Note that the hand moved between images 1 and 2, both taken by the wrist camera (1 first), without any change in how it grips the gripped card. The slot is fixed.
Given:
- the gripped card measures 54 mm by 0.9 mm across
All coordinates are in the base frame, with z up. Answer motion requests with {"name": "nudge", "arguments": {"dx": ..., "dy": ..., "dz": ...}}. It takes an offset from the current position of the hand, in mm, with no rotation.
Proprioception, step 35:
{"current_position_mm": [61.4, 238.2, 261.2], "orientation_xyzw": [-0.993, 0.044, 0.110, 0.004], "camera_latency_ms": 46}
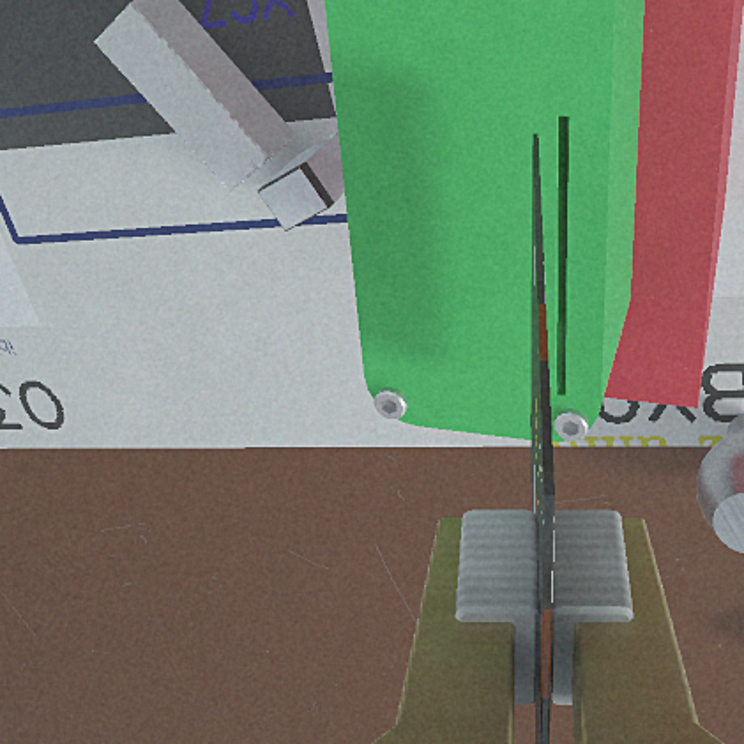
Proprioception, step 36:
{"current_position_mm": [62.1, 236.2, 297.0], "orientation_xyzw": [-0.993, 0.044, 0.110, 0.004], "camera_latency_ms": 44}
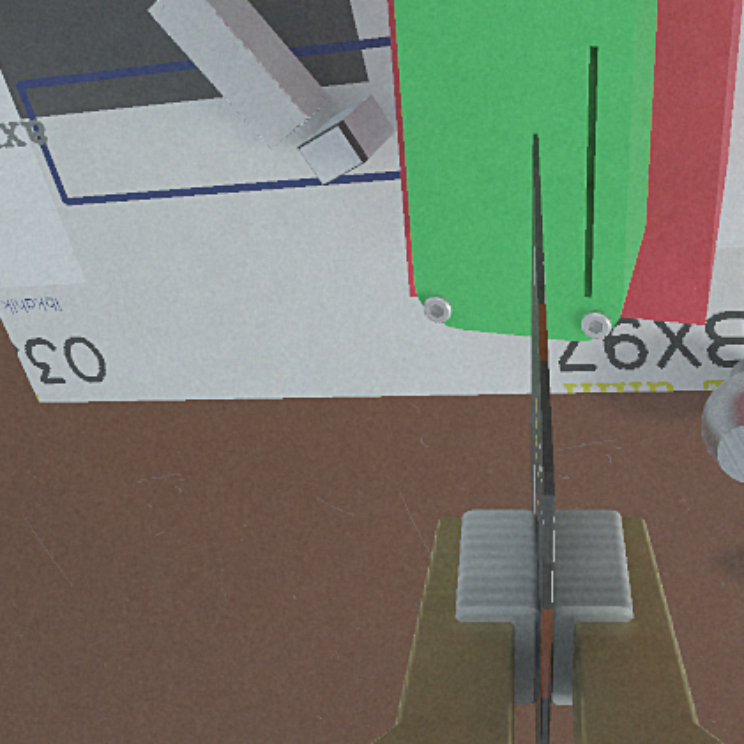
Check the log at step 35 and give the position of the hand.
[61.4, 238.2, 261.2]

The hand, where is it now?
[62.1, 236.2, 297.0]
